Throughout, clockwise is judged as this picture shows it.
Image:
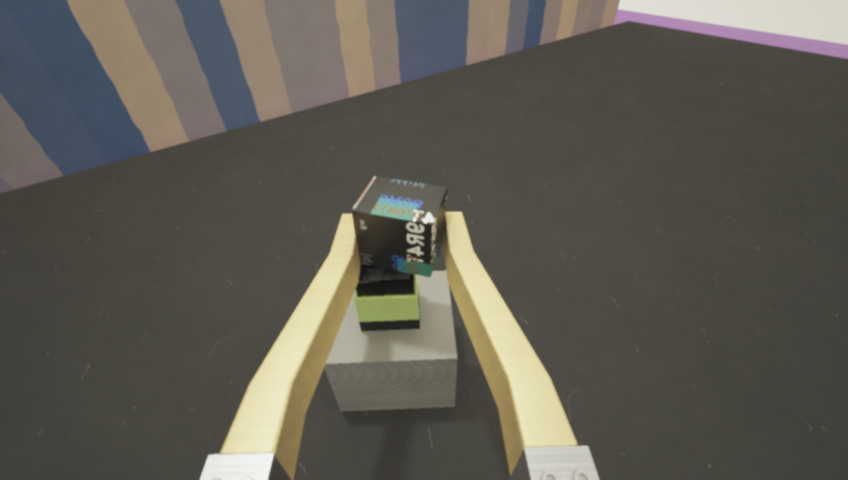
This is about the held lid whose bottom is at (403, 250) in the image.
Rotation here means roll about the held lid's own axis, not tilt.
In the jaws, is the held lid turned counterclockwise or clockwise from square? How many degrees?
Clockwise, 17 degrees
